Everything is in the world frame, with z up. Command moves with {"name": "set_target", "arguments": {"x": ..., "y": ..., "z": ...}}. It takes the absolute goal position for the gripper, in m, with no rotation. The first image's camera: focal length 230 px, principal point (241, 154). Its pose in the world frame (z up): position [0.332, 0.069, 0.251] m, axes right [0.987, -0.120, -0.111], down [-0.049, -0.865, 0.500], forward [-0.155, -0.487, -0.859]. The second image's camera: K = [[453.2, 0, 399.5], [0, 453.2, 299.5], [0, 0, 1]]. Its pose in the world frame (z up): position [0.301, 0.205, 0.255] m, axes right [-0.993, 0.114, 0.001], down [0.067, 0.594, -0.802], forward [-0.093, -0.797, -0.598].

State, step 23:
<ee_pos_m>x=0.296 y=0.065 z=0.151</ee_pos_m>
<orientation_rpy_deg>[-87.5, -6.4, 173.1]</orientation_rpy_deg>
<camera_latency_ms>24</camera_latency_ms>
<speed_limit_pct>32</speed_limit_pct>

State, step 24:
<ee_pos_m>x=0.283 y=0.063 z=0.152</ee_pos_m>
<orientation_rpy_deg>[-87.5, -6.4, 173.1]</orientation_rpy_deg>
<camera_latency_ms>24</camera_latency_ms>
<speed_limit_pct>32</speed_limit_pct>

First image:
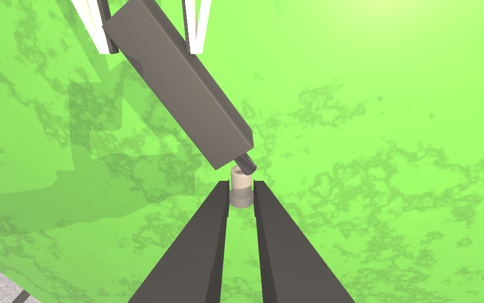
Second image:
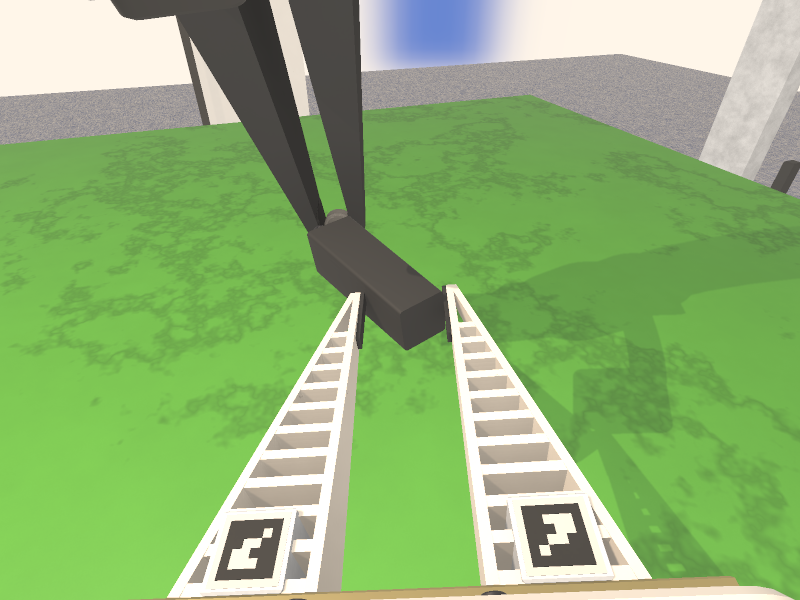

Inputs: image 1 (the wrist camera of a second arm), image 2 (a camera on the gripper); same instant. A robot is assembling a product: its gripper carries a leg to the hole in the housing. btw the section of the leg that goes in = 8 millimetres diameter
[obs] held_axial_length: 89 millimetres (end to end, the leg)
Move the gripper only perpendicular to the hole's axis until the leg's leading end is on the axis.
{"name": "set_target", "arguments": {"x": 0.277, "y": 0.063, "z": 0.142}}

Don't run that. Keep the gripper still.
{"name": "set_target", "arguments": {"x": 0.283, "y": 0.063, "z": 0.152}}
